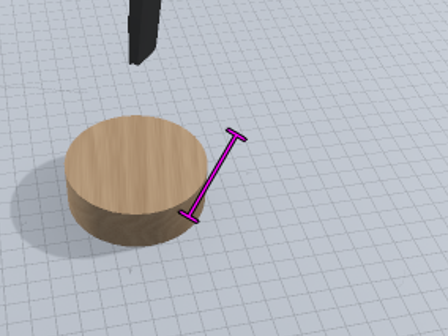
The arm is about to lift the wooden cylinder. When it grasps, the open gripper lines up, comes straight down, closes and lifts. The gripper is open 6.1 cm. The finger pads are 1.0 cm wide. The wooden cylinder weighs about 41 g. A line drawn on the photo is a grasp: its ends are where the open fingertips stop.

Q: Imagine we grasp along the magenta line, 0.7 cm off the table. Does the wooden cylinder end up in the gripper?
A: No.
